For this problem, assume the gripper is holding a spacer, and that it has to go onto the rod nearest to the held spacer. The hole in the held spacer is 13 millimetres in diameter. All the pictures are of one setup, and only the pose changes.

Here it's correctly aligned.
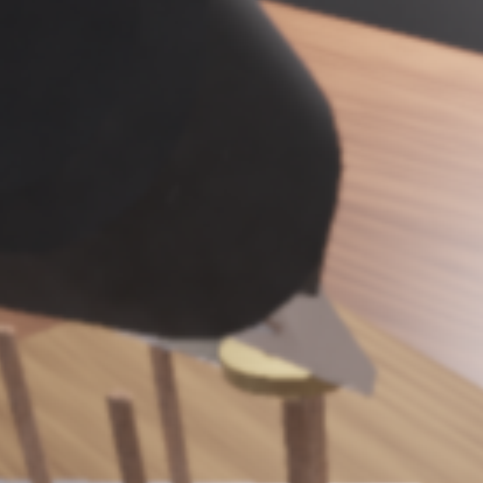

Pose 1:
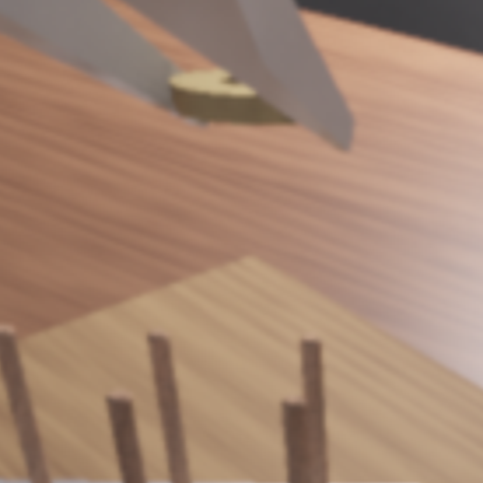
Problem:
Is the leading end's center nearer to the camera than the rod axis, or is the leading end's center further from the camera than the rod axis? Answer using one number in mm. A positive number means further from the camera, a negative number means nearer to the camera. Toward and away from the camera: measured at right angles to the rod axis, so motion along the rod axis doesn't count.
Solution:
-0.2

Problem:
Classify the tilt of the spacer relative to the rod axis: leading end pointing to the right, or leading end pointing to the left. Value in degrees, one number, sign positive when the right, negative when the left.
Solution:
0

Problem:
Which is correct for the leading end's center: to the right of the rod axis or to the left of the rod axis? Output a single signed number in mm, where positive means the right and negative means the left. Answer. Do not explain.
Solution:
-3.2

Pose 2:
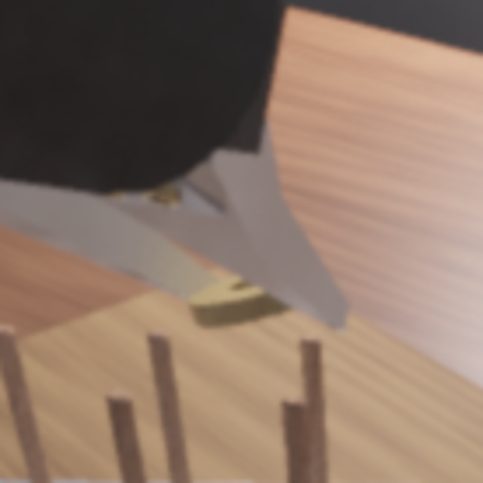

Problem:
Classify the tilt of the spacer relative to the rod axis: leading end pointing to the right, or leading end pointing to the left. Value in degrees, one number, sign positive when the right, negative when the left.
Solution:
13

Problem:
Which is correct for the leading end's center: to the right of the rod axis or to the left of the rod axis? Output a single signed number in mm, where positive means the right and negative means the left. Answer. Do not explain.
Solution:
-5.0

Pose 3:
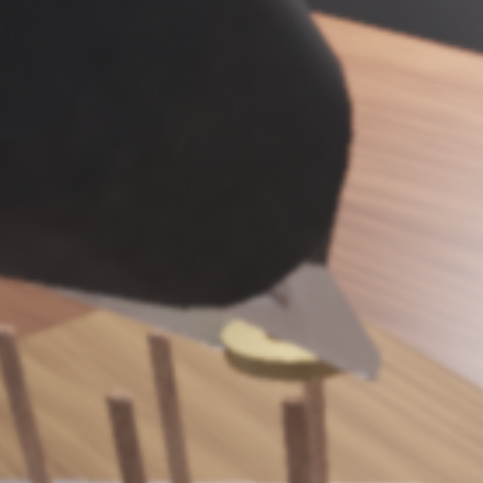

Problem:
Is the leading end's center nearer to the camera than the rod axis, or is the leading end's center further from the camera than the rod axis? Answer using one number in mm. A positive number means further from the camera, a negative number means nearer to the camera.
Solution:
-1.2

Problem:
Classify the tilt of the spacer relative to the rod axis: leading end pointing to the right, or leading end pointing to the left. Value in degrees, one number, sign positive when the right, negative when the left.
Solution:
0

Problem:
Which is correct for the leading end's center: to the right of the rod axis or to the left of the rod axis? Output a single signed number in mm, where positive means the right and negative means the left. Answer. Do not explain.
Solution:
1.1

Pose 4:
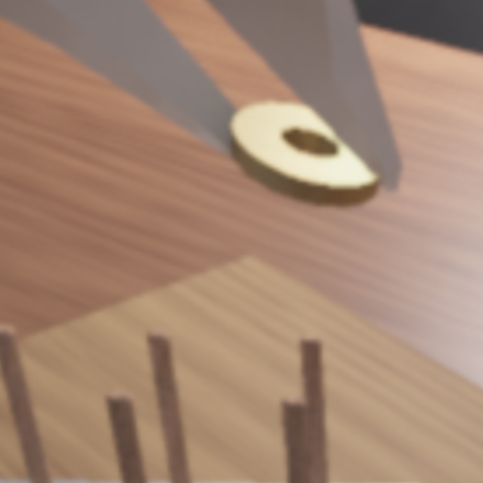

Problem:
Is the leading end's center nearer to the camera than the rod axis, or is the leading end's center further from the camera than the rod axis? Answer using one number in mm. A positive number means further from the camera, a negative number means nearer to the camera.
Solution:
3.5

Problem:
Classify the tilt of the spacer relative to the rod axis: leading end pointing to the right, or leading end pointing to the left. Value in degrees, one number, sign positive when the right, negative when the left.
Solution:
-12

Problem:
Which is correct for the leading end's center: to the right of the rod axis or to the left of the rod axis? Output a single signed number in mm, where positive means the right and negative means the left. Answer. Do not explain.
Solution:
6.5

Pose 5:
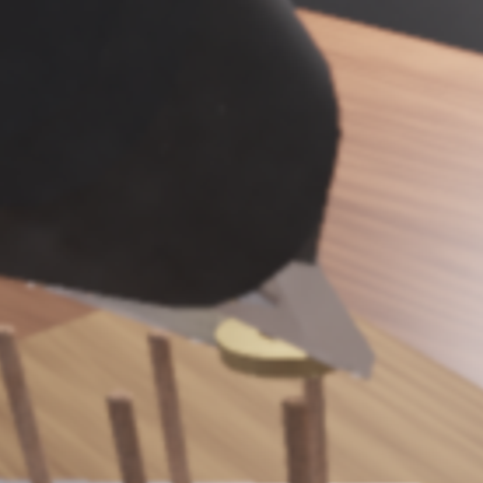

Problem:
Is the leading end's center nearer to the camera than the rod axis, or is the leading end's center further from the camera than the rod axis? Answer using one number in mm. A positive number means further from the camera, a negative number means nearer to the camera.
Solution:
0.1

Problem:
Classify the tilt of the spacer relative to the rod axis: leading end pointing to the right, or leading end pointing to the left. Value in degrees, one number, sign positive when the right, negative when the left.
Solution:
0

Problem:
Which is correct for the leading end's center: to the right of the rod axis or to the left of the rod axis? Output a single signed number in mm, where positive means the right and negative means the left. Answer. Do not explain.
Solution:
-0.3

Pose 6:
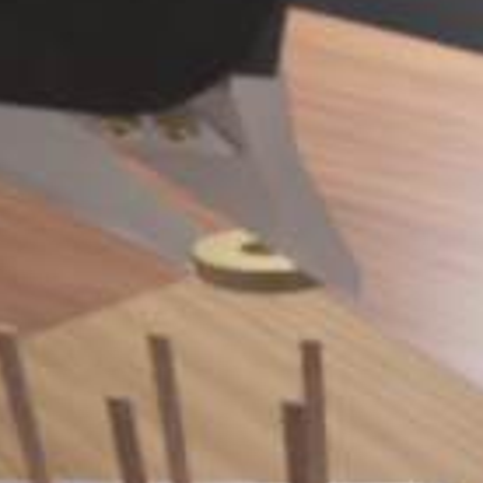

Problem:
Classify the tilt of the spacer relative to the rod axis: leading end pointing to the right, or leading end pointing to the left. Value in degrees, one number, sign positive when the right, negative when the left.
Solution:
0

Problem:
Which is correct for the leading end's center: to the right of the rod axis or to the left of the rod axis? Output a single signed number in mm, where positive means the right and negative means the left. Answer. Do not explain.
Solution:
-2.8

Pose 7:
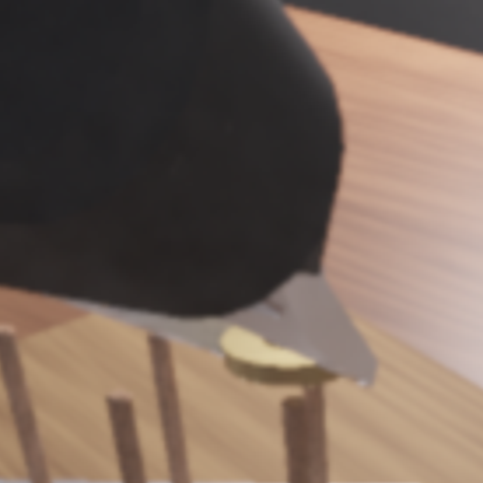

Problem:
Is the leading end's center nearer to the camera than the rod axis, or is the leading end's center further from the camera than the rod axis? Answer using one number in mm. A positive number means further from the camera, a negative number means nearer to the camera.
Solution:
2.0

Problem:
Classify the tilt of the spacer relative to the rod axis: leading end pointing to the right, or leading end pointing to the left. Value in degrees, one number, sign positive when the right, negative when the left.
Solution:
0

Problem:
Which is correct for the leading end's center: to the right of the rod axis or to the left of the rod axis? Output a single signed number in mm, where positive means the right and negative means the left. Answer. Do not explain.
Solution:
0.5
